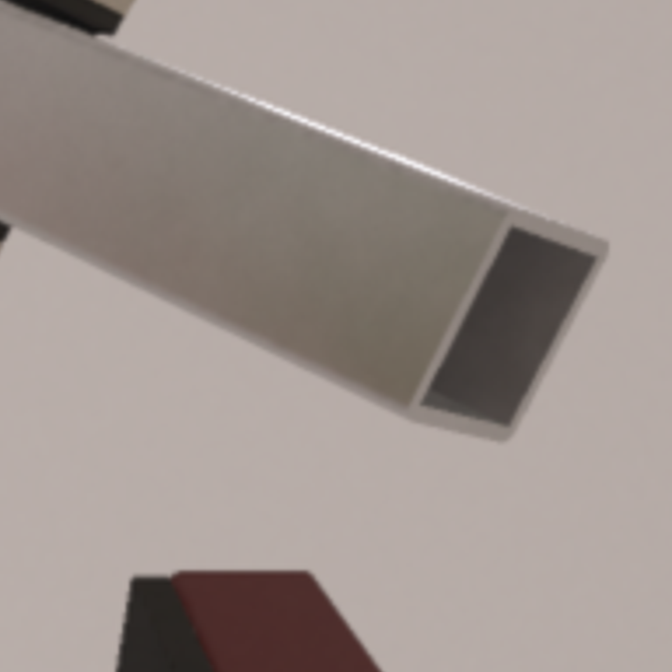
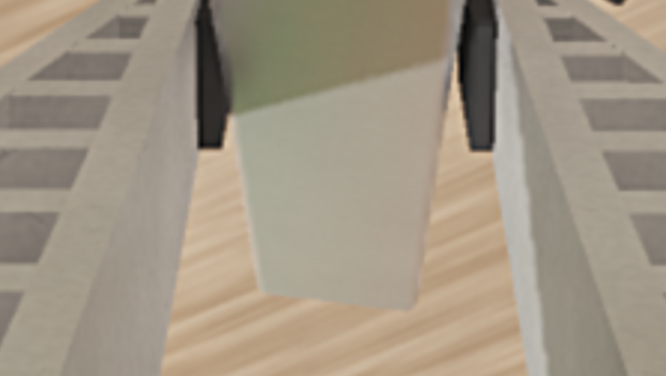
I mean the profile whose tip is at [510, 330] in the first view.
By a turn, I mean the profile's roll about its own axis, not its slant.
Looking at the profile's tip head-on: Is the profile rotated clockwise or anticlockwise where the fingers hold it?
anticlockwise

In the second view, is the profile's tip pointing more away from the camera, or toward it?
away

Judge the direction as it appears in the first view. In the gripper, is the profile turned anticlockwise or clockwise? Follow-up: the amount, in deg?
anticlockwise, 7°
